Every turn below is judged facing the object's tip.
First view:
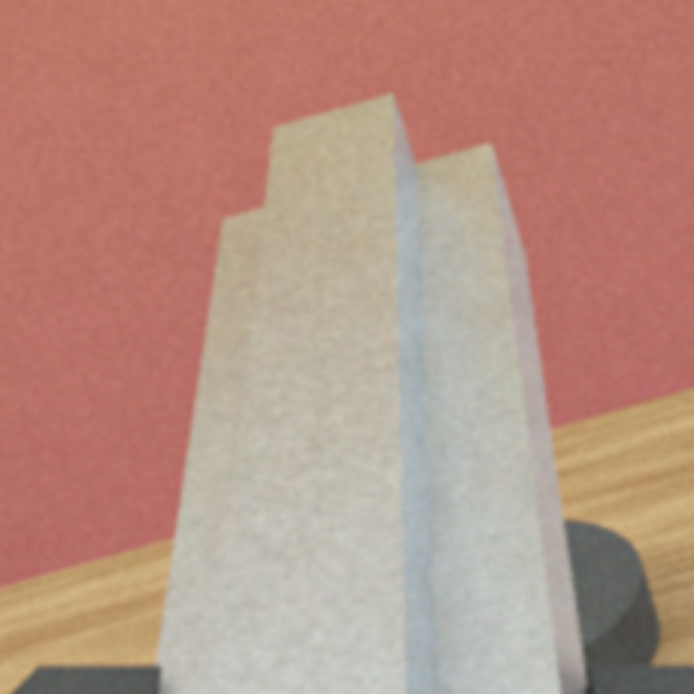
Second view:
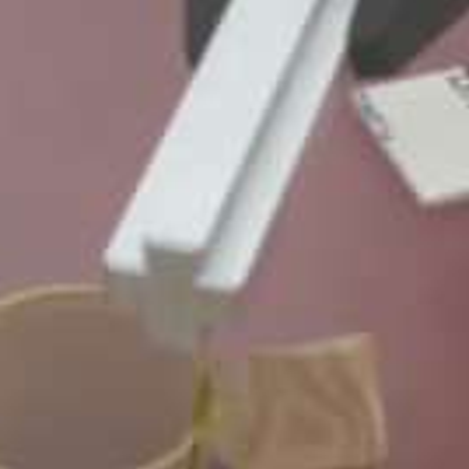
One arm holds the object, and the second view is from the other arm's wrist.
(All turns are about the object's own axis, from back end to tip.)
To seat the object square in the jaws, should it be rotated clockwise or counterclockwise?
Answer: Counterclockwise
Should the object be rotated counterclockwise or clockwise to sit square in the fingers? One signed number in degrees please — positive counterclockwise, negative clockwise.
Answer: 17
